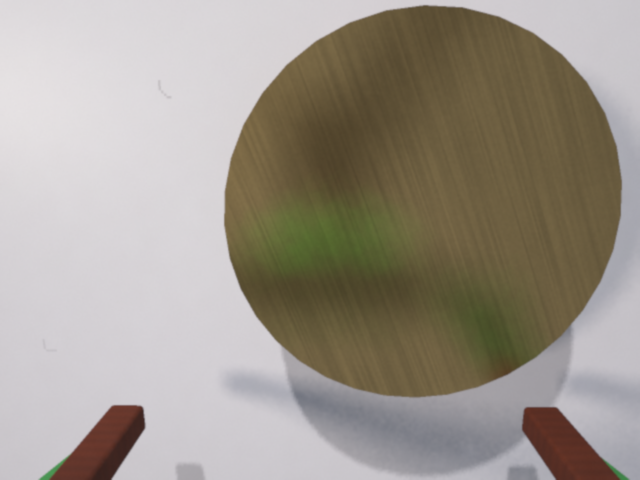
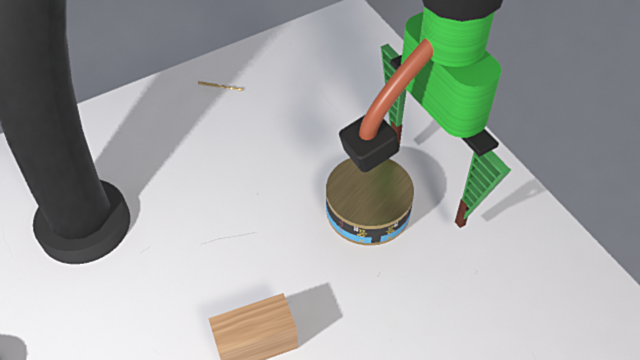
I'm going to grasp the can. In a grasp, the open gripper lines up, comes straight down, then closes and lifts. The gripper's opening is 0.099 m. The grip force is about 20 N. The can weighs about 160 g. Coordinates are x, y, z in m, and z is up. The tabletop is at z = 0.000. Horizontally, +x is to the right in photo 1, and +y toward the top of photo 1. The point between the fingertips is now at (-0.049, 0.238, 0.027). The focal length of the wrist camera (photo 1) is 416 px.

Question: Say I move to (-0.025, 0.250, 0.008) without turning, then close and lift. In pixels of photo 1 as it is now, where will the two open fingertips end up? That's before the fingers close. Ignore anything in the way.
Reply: (247, 343) and (579, 343)

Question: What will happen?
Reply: A finger catches its edge, and pushes it aside.

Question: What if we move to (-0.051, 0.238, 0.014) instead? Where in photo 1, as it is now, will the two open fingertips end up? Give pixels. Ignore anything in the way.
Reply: (161, 388) and (497, 389)
